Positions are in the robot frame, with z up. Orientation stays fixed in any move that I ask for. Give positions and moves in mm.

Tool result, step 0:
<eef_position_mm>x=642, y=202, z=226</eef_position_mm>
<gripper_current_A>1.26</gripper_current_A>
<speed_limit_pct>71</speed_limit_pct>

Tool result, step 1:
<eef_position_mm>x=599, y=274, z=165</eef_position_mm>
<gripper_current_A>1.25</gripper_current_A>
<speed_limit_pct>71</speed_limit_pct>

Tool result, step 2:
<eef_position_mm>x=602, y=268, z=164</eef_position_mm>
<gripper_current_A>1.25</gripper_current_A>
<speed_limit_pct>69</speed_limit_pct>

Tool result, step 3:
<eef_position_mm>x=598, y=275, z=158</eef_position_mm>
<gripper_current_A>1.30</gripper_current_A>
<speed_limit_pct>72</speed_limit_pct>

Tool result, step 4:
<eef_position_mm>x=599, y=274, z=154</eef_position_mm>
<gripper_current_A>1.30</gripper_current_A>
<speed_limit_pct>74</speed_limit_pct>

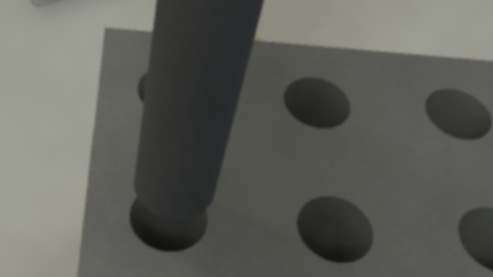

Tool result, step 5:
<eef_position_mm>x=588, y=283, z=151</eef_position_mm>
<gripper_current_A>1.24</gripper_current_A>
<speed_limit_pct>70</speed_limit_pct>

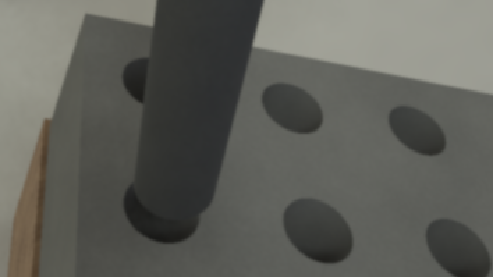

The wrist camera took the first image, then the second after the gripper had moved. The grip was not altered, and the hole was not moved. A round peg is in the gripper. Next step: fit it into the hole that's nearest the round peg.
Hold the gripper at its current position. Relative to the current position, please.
x=0, y=0, z=0
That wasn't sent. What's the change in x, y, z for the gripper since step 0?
x=-54, y=81, z=-75
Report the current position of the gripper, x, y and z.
x=588, y=283, z=151
